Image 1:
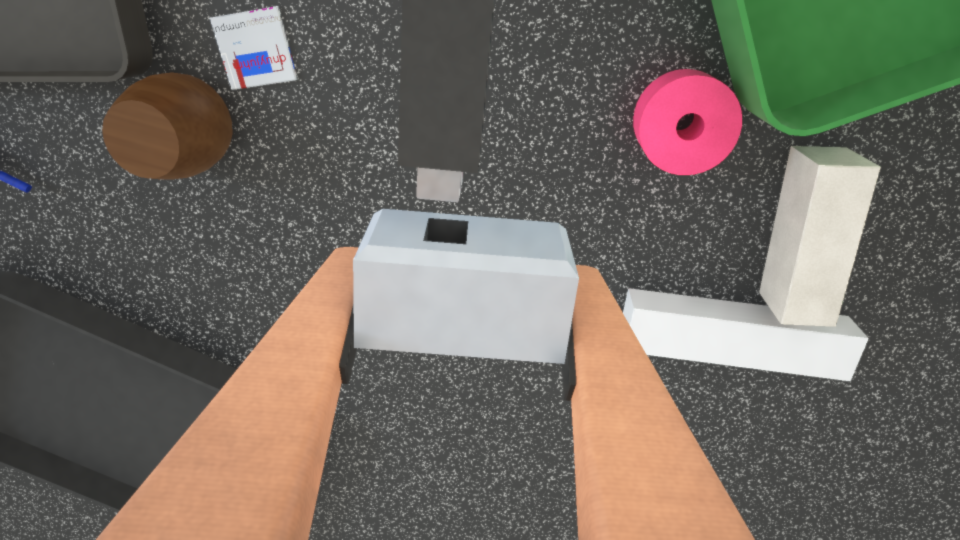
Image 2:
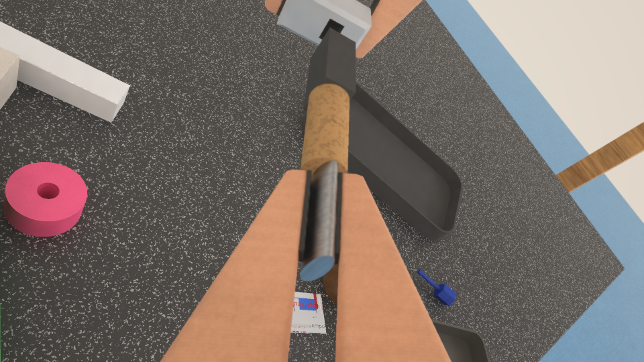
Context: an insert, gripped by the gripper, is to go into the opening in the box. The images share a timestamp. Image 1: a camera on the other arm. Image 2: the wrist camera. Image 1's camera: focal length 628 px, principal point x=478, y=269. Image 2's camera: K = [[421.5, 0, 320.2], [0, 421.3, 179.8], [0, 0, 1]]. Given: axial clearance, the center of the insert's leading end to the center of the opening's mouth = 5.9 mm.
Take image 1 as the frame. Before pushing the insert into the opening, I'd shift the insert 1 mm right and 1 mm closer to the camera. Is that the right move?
Yes. It's already straight, so go ahead.
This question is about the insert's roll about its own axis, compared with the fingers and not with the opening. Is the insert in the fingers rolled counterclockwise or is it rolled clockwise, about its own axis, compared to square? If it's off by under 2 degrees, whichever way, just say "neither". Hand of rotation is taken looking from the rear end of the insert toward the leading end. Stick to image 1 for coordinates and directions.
Clockwise
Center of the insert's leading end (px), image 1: x=440, y=190
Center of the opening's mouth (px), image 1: x=446, y=230
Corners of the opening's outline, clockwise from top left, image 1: x=428, y=217, x=468, y=221, x=466, y=244, x=422, y=241
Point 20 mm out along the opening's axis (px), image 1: x=455, y=93
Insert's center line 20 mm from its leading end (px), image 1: x=449, y=45
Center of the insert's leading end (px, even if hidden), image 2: x=333, y=43
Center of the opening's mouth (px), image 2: x=331, y=32
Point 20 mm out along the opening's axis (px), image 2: x=329, y=60
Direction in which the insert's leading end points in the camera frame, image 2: [0.06, -0.73, 0.69]
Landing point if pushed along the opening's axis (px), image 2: x=333, y=35
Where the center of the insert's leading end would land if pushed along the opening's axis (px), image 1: x=438, y=228
